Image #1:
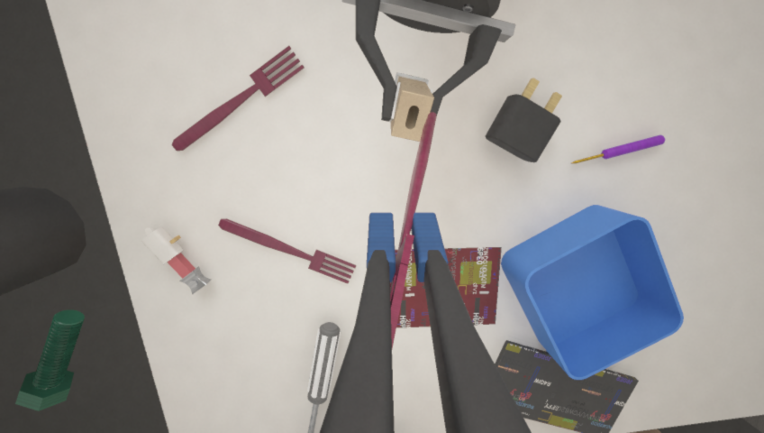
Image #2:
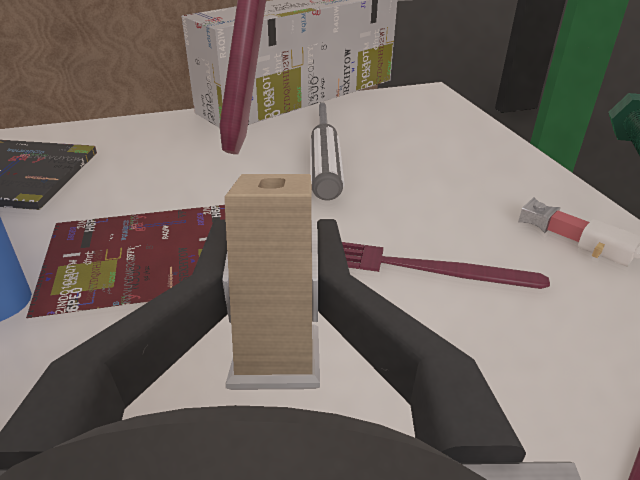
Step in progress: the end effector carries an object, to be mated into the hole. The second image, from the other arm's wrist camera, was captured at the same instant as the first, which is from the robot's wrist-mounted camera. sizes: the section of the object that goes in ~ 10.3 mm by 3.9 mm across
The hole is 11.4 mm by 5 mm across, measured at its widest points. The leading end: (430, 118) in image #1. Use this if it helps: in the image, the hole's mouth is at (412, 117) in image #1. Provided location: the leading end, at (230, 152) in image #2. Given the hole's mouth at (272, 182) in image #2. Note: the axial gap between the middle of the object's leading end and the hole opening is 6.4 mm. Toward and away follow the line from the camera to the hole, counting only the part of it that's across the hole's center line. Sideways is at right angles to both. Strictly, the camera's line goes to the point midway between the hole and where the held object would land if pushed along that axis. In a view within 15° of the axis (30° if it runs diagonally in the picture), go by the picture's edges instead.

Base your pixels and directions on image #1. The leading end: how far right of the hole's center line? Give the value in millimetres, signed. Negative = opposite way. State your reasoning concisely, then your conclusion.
Leading end at (430, 118), hole at (412, 117)
Gap along the axis ≈ 6.4 mm
Pushed straight in, it lands at (429, 114)
Its miss has a component of 17.0 px right
Scale that way ≈ 2.16 px/mm
Offset = 17.0 / 2.16 = 7.9 mm
Answer: 7.9
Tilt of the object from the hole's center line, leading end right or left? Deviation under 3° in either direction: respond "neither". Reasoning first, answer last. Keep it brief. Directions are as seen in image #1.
Leading end at (430, 118)
50 mm back along its center line: (415, 185)
If it were straight, that would be at (448, 161)
The difference has a component of 39.1 px left
At about 2.97 px/mm, that's 39.1 / 2.97 = 13.2 mm
Its tail end leans asin(13.2 / 50) = 15° that way, so its leading end points right
Answer: right
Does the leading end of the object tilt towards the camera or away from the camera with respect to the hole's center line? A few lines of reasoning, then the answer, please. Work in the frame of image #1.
Leading end at (430, 118)
50 mm back along its center line: (415, 185)
If it were straight, that would be at (448, 161)
The difference has a component of 14.4 px away from the camera
At about 2.63 px/mm, that's 14.4 / 2.63 = 5.5 mm
Its tail end leans asin(5.5 / 50) = 6° that way, so its leading end points towards the camera
Answer: towards
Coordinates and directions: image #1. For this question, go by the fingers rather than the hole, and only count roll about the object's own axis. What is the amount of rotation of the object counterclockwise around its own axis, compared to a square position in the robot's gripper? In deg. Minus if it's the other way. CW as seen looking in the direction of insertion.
-14
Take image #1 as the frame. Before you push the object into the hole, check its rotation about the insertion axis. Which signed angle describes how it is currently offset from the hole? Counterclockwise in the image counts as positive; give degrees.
-3°
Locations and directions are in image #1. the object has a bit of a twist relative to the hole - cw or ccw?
cw
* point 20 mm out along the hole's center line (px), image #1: (415, 131)
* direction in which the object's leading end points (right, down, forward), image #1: [0.21, -0.68, 0.71]
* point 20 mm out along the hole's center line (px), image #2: (269, 76)
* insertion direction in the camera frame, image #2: [0.00, 0.96, 0.29]
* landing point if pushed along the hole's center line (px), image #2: (231, 186)
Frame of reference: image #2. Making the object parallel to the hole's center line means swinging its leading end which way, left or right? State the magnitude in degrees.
right, 11°
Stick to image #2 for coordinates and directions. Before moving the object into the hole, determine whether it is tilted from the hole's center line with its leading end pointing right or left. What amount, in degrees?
left, 11°
